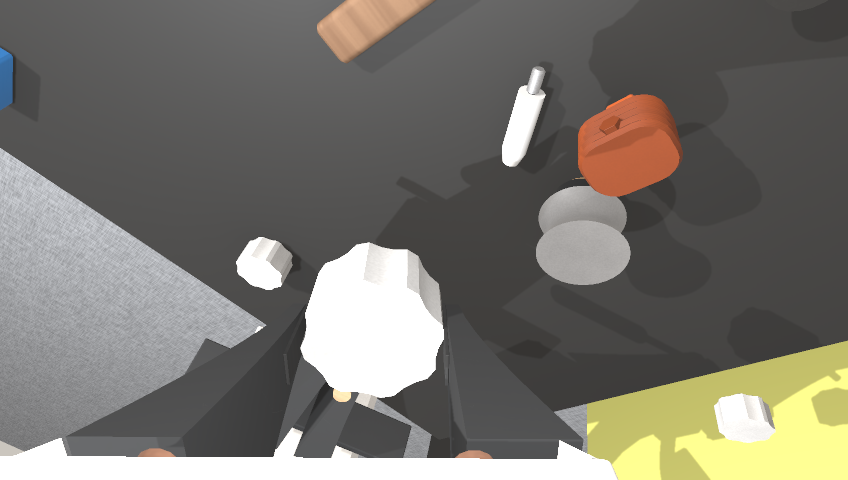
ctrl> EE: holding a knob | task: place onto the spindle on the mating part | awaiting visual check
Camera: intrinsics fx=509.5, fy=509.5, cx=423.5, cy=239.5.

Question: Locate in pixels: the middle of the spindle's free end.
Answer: (341, 394)
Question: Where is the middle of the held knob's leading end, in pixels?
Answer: (377, 298)
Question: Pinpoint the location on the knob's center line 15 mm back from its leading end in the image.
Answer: (373, 334)
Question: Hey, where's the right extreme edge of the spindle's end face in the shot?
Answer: (351, 396)
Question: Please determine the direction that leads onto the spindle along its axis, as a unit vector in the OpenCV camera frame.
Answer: [-0.01, -0.39, 0.92]
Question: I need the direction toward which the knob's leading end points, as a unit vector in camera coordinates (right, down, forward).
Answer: [-0.02, -0.43, 0.90]
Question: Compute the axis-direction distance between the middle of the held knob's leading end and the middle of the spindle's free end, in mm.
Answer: 0.9 mm
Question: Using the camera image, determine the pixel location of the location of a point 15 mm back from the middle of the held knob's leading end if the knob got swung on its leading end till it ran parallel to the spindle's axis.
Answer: (372, 331)
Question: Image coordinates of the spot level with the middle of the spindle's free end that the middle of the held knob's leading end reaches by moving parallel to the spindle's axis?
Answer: (377, 297)
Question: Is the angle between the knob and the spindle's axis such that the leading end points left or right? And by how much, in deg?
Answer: left, 1.3°
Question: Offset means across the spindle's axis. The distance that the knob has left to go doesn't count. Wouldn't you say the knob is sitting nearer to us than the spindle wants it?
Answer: Yes
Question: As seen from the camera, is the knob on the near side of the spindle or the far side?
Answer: near
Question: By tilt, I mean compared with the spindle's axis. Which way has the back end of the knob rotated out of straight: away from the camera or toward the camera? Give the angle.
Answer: Away from the camera, 2.4°
